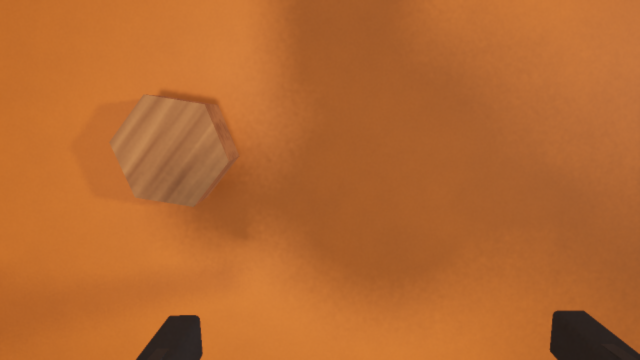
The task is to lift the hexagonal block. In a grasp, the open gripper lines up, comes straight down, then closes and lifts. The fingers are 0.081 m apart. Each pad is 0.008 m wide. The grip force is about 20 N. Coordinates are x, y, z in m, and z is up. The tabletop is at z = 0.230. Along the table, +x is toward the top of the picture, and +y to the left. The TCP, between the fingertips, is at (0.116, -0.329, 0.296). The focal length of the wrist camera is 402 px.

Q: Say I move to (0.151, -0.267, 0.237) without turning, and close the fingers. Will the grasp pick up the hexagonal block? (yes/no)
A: yes

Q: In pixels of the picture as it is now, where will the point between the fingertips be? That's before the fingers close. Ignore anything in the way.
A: (187, 154)

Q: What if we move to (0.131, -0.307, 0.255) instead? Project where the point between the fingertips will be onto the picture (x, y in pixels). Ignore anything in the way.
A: (296, 222)

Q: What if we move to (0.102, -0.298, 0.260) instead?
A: (265, 312)
